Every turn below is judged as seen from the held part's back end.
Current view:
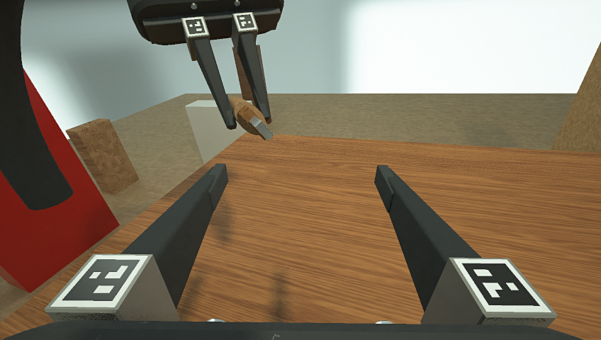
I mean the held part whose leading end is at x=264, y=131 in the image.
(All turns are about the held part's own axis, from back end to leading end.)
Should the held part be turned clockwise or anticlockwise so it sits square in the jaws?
Anticlockwise
